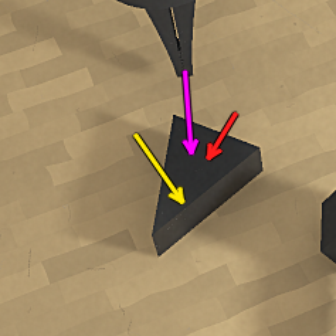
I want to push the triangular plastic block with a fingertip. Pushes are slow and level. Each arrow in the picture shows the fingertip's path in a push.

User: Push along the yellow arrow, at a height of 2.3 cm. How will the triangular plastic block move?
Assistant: It slides, and turns counterclockwise by about 25° (seen from above).

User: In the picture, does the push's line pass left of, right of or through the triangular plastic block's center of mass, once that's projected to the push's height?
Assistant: Left of it

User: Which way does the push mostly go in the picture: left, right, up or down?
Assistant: down

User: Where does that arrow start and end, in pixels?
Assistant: From (136, 135) to (181, 201)
